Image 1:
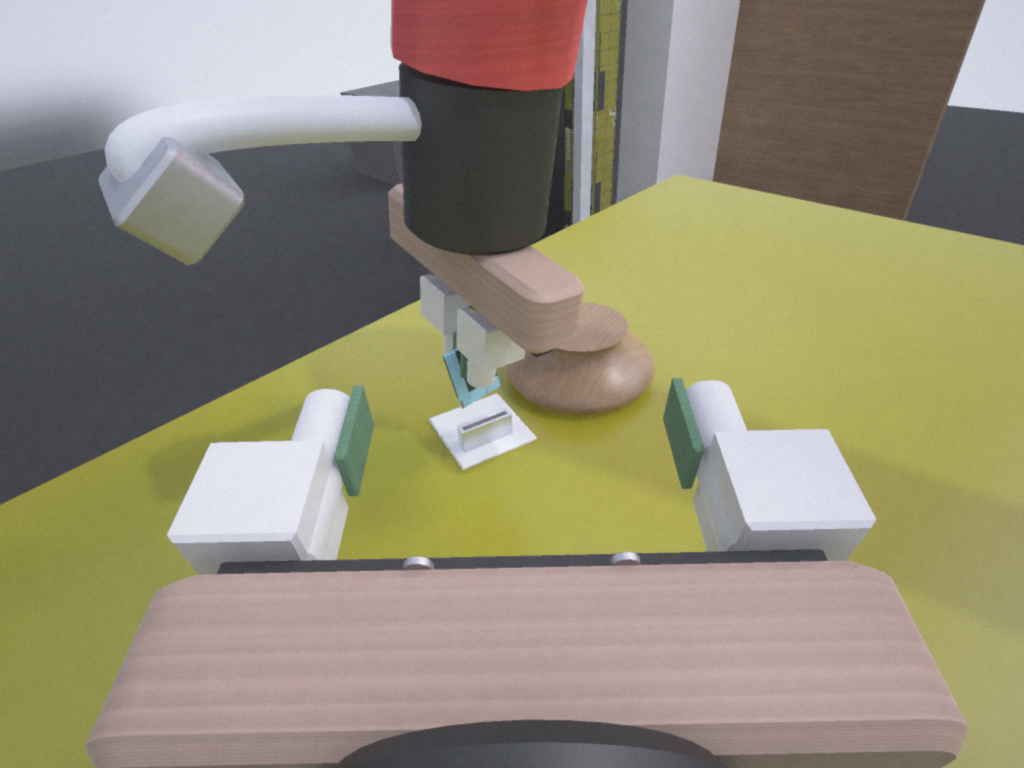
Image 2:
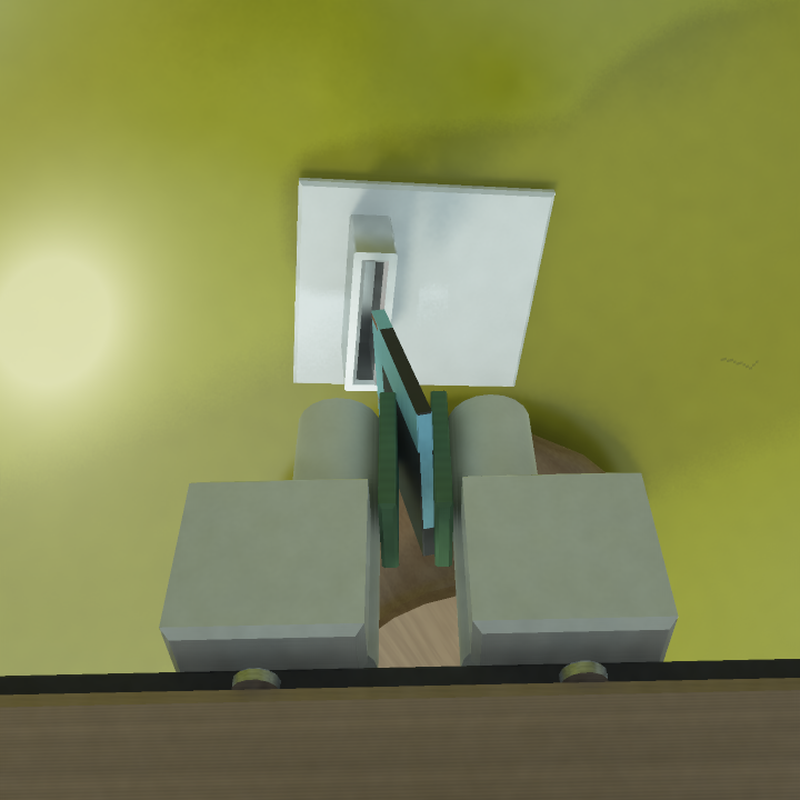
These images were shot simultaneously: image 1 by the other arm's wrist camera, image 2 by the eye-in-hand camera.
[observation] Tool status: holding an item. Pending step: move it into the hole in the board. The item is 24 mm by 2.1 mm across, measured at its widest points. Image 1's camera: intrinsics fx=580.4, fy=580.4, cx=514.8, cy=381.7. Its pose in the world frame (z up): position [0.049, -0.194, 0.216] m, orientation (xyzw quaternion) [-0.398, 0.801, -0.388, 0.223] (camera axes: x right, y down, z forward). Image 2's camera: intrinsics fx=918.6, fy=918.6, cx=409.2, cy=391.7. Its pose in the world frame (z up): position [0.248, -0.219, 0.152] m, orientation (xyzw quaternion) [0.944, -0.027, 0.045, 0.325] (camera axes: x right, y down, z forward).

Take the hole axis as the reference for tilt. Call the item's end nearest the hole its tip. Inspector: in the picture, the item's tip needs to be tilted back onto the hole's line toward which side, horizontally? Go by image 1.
Left
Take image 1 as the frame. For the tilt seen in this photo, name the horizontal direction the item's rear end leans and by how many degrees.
Left, 10°
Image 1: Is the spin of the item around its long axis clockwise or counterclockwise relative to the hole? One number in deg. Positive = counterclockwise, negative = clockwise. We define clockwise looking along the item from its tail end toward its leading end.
7
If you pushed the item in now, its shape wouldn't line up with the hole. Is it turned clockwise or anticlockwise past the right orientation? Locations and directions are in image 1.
It's turned anticlockwise past it.
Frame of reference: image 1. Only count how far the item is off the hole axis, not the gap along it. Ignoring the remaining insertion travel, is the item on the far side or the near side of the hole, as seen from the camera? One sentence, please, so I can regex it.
It is on the far side.
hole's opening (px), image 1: [484, 419]
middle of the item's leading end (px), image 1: [480, 396]
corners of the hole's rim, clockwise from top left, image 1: [461, 426], [503, 410], [506, 413], [464, 429]
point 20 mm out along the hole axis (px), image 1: [481, 389]
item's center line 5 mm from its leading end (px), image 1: [478, 389]
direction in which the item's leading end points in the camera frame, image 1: [0.22, 0.79, 0.57]
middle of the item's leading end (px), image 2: [382, 375]
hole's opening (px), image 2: [369, 325]
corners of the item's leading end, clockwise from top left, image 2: [371, 310], [384, 308], [392, 434], [380, 436]
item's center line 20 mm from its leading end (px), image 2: [408, 440]
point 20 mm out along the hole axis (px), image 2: [378, 394]
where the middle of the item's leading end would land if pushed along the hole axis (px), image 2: [375, 324]
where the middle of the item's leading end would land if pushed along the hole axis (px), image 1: [483, 418]
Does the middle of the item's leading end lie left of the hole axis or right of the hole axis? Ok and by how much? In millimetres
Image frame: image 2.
1.0 mm right
